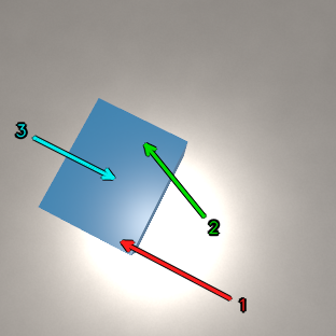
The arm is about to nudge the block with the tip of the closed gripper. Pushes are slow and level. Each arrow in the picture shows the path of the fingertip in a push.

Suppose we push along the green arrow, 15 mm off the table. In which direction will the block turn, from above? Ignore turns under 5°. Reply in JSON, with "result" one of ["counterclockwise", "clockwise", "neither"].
{"result": "counterclockwise"}
